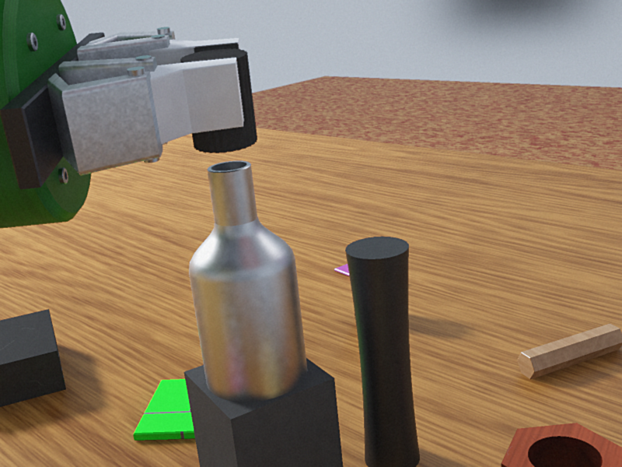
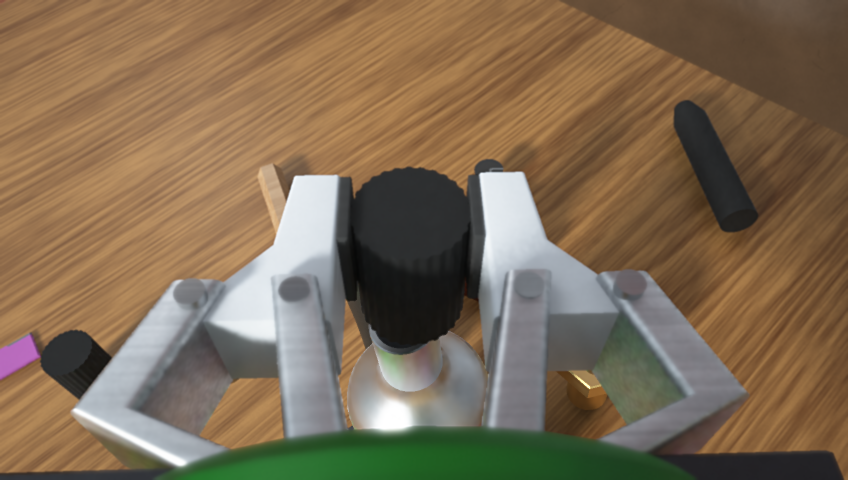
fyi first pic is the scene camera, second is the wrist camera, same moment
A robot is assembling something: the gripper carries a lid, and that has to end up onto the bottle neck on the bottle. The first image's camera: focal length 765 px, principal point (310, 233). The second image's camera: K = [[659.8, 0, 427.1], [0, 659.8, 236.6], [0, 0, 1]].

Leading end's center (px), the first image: (225, 142)
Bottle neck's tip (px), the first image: (228, 166)
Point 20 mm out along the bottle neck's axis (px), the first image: (220, 105)
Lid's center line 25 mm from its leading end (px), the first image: (215, 64)
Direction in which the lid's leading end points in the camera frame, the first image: [0.08, 0.91, 0.41]
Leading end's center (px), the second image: (412, 300)
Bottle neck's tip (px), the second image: (402, 323)
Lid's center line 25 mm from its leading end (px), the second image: (410, 221)
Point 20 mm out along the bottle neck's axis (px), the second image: (389, 269)
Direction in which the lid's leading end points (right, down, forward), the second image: [-0.01, 0.62, 0.79]
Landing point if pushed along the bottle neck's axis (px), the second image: (416, 321)
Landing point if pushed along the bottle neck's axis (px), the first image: (229, 168)

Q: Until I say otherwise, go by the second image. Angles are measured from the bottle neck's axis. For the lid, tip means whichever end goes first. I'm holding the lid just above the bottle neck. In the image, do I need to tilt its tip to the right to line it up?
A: Yes
